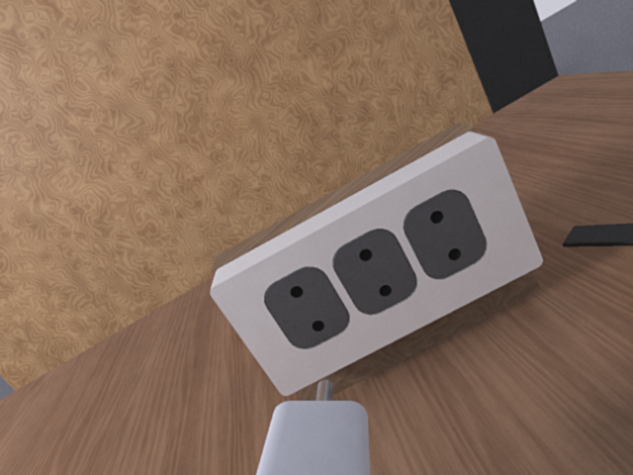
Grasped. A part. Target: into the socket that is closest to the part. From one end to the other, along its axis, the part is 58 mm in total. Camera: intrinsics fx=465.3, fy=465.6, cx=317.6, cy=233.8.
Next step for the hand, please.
Tilt the part's back end 9° to the right and 6° away from the viewer, pivoting on its leading end. Twist it 25° anticlockwise, as seen from its back end. Move the part 2 mm to the left and 2 mm away from the viewer. Then push it straight in.

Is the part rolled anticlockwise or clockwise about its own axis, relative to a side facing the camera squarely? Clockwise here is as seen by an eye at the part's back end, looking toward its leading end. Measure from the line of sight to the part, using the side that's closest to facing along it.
anticlockwise
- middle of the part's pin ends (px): (327, 415)
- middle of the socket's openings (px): (307, 309)
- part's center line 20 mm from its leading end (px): (322, 465)
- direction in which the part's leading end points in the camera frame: [0.08, -0.24, 0.97]
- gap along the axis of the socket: 68 mm
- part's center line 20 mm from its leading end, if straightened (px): (335, 471)
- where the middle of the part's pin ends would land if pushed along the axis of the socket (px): (310, 304)
